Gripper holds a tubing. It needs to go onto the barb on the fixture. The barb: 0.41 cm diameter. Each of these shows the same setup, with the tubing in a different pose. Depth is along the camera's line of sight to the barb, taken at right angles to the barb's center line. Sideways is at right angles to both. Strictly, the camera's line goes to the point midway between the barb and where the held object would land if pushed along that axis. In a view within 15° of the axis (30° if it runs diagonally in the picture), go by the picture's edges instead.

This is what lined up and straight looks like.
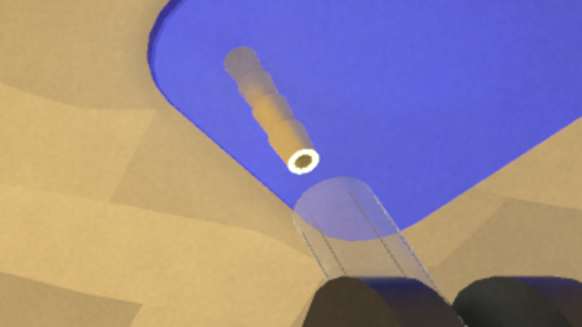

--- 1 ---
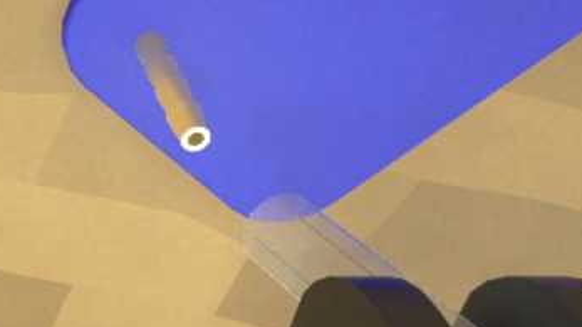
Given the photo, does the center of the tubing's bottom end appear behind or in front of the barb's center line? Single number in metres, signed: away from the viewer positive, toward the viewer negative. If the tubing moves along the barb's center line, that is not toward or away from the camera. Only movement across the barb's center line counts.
0.0038
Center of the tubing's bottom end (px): [272, 224]
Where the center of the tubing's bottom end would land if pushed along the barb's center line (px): [232, 149]

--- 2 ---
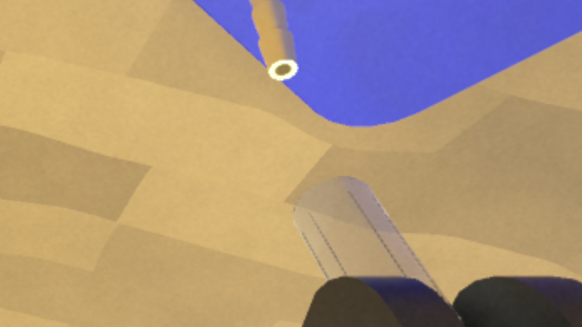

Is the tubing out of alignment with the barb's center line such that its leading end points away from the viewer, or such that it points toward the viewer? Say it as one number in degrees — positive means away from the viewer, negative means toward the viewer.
8

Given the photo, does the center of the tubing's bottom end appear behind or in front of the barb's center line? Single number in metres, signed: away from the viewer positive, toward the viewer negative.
-0.0025
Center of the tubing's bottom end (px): [331, 206]
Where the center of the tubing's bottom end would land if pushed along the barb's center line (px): [290, 52]

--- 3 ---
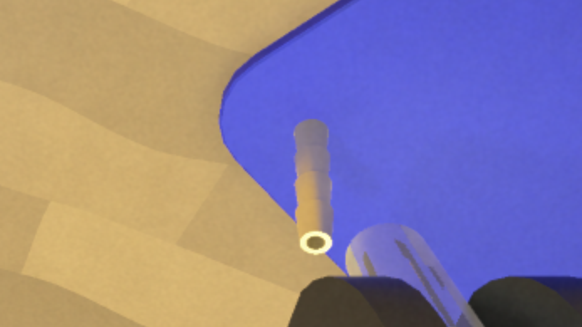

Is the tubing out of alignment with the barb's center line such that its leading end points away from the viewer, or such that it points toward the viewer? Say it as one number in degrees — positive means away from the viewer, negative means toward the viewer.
21

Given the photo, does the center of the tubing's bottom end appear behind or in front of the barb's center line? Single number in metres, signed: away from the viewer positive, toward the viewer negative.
-0.0002
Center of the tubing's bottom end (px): [386, 258]
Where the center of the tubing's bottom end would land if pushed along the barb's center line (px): [384, 237]

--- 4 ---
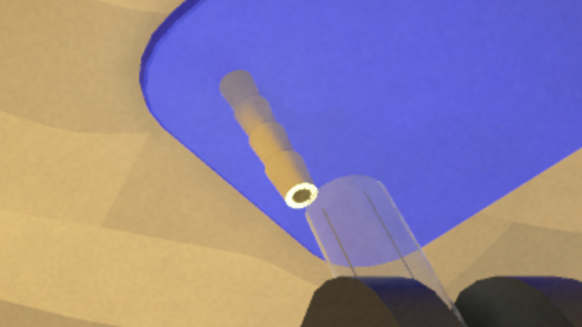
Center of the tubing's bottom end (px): [345, 204]
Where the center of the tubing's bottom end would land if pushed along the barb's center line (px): [338, 193]

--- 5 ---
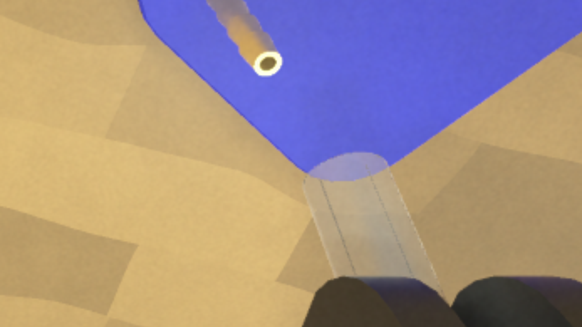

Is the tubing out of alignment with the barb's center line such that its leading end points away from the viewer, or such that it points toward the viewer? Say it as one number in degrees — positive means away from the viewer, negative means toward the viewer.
-17

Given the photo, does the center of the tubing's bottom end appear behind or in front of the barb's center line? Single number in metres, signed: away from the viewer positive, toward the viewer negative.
0.0001
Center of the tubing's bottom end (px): [343, 175]
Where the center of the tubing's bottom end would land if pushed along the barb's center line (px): [267, 65]

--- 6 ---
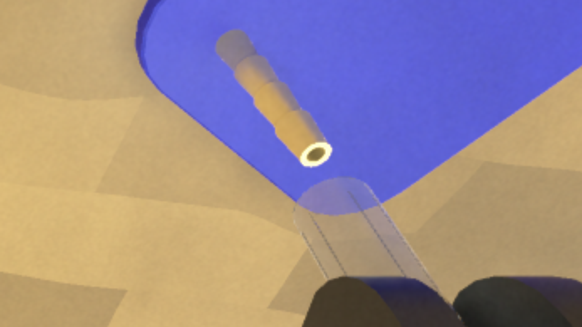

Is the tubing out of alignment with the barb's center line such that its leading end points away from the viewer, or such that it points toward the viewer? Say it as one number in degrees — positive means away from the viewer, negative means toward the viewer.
6

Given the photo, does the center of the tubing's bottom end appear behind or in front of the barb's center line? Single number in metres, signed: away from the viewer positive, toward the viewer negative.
0.0021
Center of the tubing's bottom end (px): [331, 206]
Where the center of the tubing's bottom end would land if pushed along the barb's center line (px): [308, 174]
